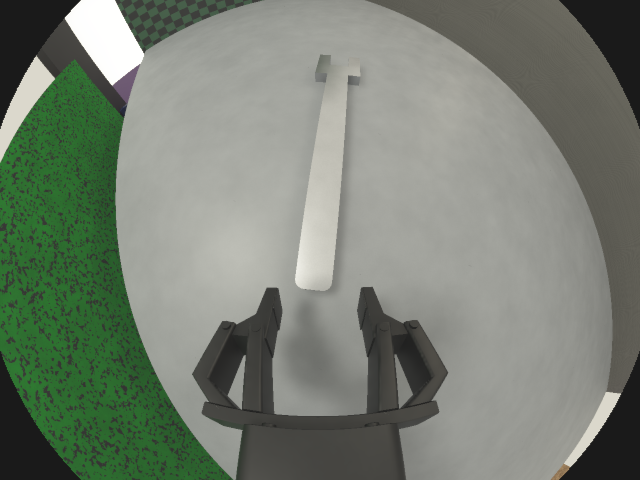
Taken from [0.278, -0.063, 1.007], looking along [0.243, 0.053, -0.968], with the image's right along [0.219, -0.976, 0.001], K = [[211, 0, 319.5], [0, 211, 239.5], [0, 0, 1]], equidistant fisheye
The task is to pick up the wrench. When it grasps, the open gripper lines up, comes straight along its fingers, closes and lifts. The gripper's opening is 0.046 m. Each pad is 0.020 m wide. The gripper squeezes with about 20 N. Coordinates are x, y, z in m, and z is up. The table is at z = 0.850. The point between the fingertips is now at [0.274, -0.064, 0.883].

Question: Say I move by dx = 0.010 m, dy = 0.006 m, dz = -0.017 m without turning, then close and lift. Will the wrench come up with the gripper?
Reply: No.

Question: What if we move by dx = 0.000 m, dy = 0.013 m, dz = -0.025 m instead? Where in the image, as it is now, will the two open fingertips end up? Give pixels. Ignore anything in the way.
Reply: [269, 294] and [334, 294]

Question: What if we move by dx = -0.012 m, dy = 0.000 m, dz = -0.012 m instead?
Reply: [279, 317] and [351, 317]

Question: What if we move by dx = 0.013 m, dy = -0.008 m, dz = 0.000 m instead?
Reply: [298, 282] and [375, 281]

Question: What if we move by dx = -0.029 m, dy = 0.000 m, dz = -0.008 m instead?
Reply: [273, 341] and [346, 342]

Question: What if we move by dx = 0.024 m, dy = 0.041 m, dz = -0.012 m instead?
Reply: [236, 250] and [301, 250]

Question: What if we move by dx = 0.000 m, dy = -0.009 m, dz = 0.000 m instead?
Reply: [294, 303] and [372, 302]
